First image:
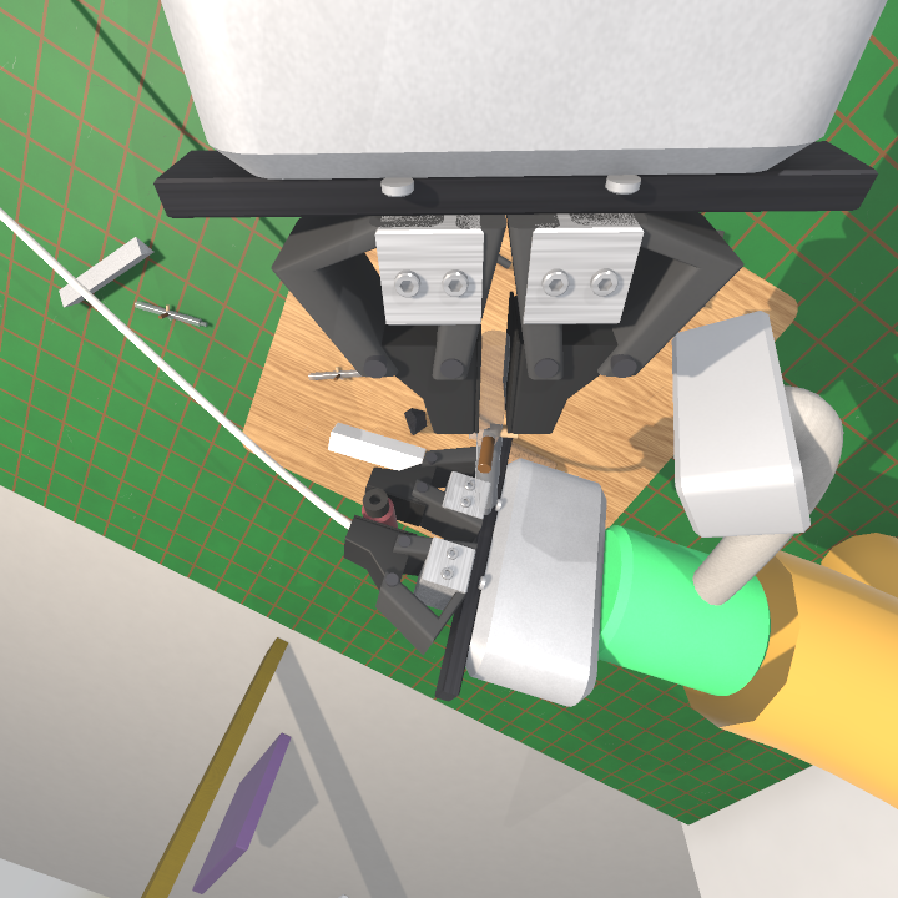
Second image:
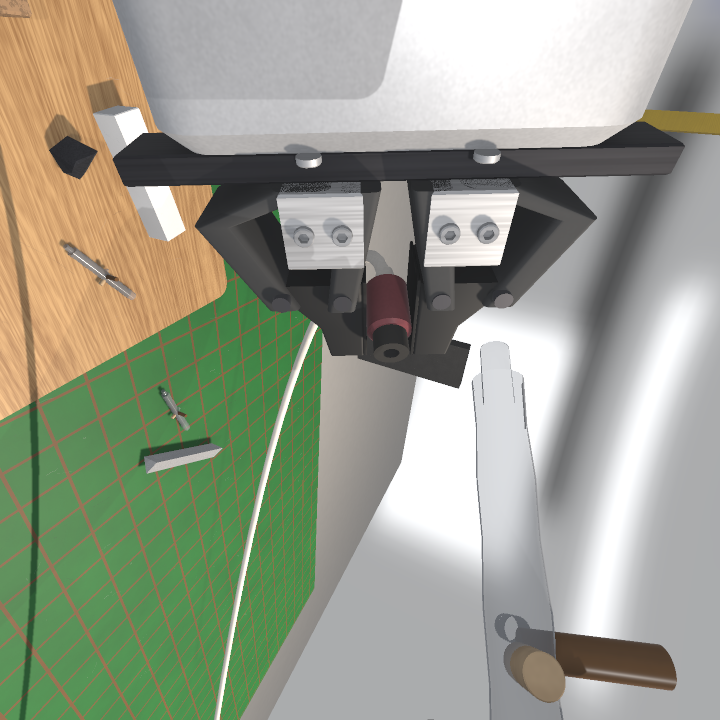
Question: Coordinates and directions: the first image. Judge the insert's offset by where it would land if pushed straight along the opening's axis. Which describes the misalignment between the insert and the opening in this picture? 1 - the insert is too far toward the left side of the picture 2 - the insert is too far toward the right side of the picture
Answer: 2
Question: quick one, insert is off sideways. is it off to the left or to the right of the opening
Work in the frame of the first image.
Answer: to the right
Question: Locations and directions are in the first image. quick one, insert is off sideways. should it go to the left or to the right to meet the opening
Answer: to the left
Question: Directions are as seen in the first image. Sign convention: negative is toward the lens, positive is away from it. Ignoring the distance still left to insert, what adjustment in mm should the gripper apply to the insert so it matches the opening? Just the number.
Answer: 25
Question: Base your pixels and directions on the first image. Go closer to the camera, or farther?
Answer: Farther.
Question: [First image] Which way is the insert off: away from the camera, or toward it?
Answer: toward
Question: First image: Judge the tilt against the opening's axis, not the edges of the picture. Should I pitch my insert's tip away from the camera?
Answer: Yes.
